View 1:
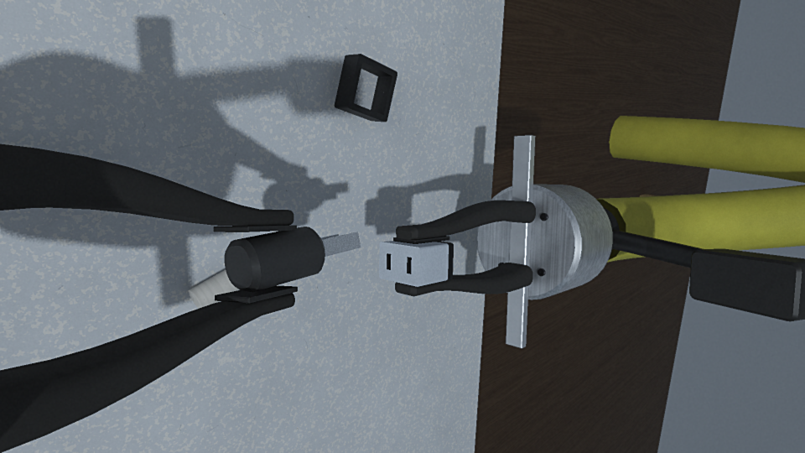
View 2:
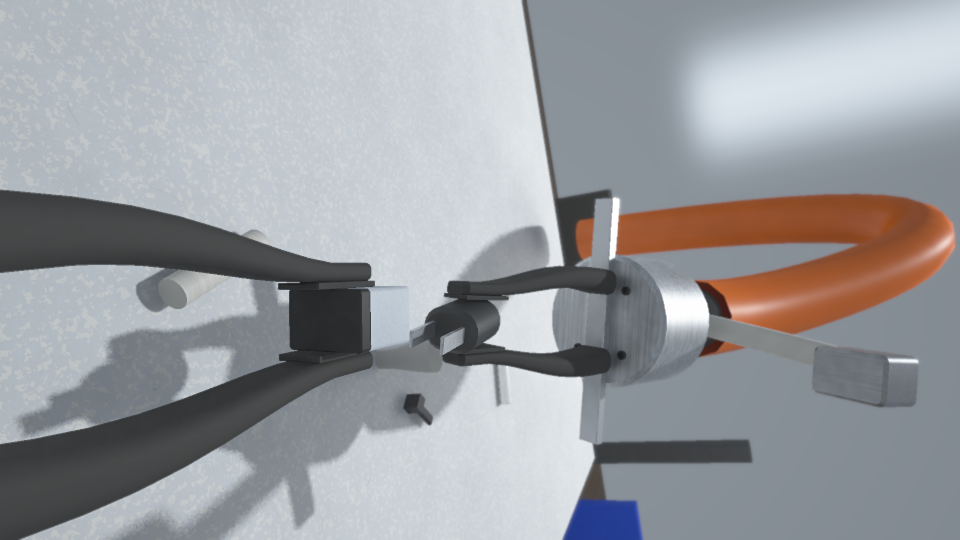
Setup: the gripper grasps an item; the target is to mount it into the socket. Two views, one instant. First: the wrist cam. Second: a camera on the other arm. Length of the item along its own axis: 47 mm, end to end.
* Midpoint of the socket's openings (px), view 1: (398, 263)
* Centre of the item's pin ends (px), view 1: (348, 240)
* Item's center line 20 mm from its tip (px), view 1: (306, 250)
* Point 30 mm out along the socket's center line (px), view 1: (347, 271)
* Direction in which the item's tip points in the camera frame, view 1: [0.70, -0.16, 0.69]
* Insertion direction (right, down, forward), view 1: [0.69, -0.06, 0.73]
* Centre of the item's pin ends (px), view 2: (425, 342)
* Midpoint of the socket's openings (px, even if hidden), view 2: (374, 313)
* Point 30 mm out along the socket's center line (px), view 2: (422, 307)
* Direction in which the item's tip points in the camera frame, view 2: [-0.39, 0.12, -0.91]
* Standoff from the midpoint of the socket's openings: 30.2 mm
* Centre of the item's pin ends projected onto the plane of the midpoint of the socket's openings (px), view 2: (377, 354)
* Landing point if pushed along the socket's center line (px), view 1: (400, 235)
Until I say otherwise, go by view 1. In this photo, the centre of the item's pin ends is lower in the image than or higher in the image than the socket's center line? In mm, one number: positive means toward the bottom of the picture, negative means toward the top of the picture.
-12.4
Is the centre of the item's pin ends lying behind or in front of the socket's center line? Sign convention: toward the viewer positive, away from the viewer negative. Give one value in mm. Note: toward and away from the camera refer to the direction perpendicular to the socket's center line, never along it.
3.5
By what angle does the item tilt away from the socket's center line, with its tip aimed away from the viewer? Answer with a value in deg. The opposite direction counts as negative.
-3
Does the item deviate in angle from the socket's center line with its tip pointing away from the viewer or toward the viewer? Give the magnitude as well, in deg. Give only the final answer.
Toward, 3 degrees
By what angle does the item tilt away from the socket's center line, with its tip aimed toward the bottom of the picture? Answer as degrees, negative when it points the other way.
-6
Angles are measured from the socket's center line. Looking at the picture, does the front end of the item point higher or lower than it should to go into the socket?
higher
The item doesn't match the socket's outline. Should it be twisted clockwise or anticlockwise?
clockwise
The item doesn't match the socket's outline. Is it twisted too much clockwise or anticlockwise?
anticlockwise
